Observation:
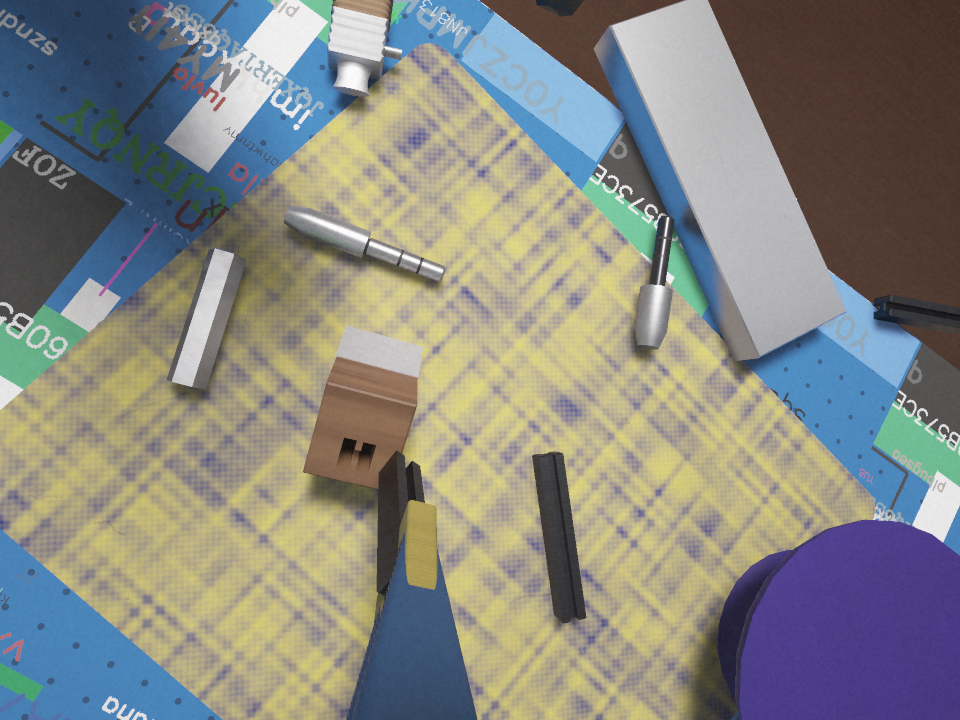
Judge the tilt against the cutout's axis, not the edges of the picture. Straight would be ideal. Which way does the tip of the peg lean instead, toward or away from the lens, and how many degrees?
Away from the lens, 3°

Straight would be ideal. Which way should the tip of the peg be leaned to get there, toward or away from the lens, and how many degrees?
Toward the lens, 3°

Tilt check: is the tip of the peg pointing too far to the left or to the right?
left

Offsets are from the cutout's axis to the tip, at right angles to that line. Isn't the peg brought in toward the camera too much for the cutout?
No

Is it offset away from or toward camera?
Away

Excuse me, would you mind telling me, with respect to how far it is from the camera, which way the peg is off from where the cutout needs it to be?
Too far from the camera

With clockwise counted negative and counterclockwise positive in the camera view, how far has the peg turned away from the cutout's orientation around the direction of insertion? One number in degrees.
-21°

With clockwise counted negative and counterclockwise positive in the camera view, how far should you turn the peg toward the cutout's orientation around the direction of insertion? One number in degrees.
+21°

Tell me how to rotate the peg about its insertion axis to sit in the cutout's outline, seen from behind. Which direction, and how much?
Counterclockwise, 21 degrees

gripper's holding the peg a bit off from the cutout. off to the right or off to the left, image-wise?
to the right

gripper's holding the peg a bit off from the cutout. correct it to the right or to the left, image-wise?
to the left

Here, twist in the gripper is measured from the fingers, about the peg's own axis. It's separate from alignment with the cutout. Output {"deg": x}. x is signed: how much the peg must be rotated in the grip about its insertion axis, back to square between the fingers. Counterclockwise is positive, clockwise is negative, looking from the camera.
{"deg": 21}

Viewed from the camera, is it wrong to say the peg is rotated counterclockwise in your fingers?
Yes

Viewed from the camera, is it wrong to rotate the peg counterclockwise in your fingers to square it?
No
